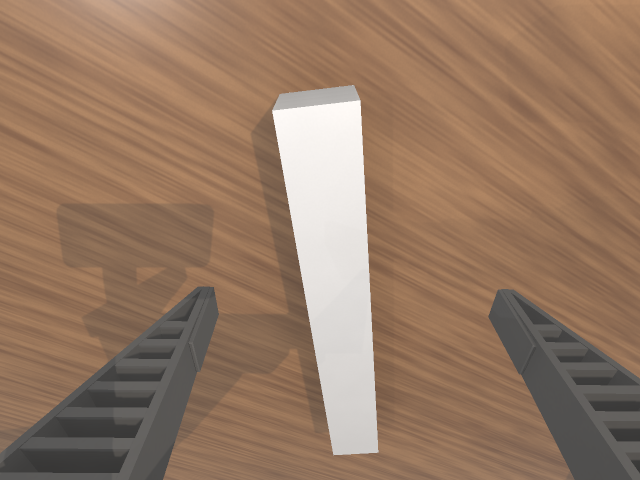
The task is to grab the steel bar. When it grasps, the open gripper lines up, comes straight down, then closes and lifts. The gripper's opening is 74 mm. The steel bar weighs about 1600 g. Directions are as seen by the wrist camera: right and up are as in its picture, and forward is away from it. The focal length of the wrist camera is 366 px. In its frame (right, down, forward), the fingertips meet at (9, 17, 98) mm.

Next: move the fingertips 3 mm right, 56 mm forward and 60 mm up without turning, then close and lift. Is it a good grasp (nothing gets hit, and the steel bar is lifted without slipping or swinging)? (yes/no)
no

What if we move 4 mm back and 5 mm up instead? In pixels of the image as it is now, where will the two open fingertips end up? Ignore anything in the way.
(211, 285) and (500, 288)

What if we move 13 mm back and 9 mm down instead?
(201, 348) and (518, 351)
